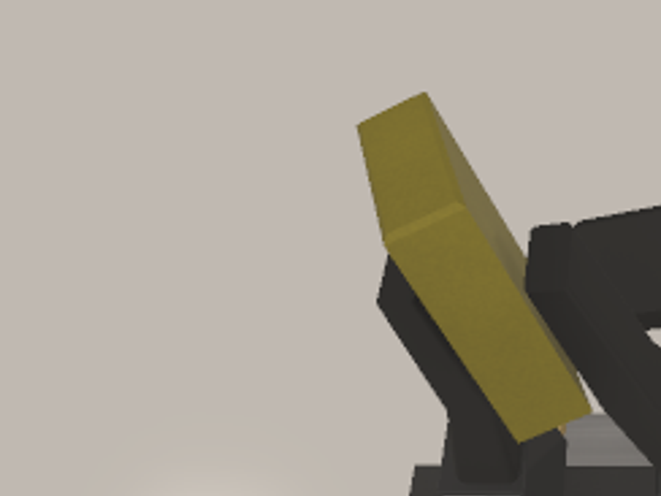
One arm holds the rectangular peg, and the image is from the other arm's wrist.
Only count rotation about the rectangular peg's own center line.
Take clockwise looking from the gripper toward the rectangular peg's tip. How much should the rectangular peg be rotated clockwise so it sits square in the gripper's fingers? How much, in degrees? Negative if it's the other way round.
-23
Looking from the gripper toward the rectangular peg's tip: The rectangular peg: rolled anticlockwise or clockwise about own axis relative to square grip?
Clockwise
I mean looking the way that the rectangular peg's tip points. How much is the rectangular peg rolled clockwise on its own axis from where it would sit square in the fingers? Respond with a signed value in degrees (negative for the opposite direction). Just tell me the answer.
23
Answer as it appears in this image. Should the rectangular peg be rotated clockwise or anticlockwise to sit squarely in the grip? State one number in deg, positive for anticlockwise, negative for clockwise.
-23
